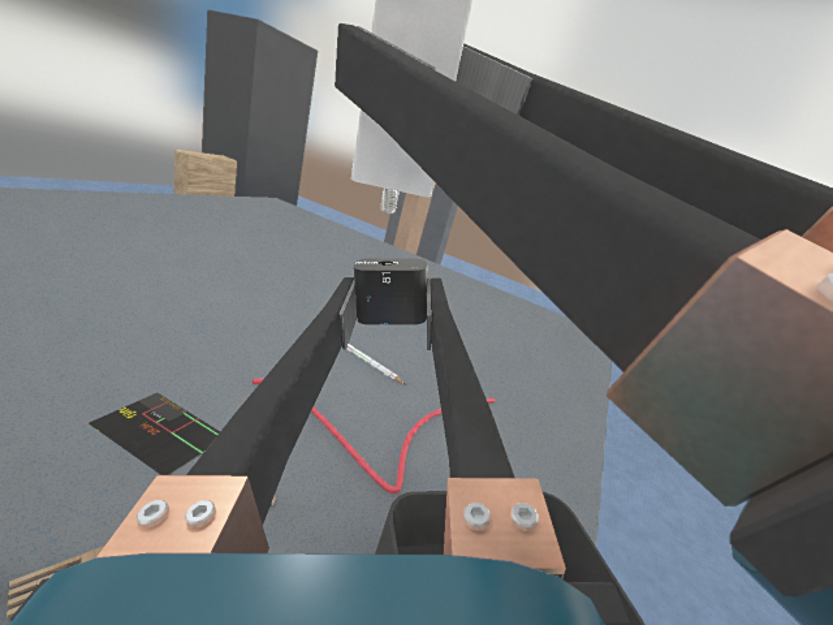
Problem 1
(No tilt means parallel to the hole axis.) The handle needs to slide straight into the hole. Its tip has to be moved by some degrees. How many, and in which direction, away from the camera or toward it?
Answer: 21 degrees, toward the camera.
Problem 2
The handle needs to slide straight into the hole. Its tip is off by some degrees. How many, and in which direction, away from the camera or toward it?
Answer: 21 degrees, away from the camera.
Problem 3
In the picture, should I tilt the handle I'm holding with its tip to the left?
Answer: No
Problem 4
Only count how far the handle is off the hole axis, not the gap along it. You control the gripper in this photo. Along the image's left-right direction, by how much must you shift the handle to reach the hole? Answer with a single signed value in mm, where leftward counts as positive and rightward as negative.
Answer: +1.4 mm
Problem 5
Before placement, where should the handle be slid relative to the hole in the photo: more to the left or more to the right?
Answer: It should be slid more to the left.
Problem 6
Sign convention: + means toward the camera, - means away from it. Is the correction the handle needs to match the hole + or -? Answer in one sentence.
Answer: The correction is -.
